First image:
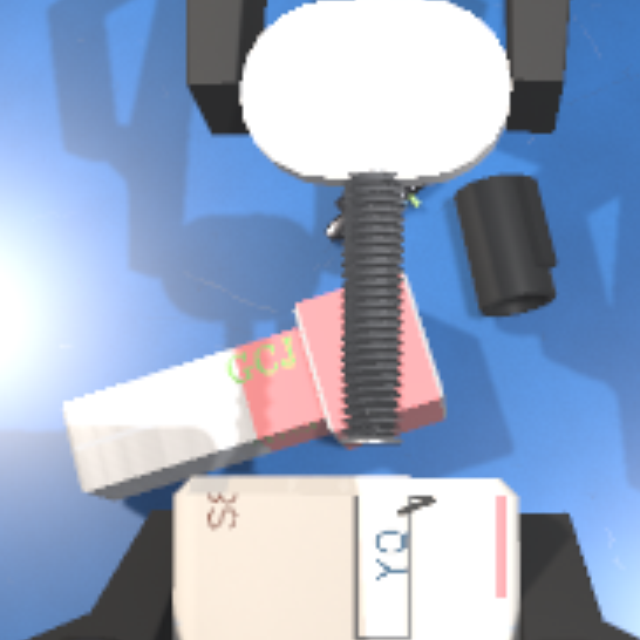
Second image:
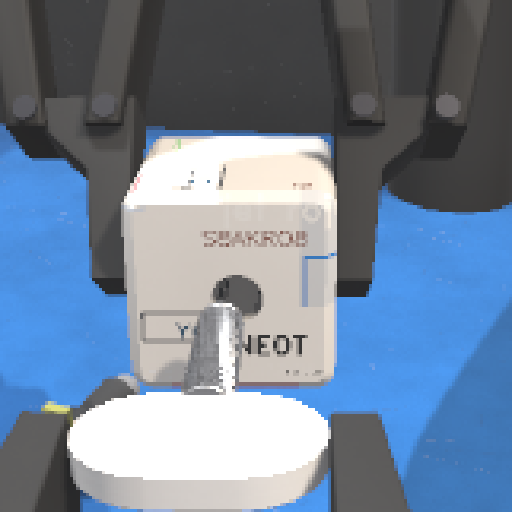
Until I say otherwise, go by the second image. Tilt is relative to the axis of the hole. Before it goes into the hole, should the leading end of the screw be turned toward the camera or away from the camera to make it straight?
toward
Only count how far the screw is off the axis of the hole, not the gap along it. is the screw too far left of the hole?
yes
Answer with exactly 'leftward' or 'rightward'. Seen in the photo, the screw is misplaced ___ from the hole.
leftward
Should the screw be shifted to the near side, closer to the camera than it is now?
Yes
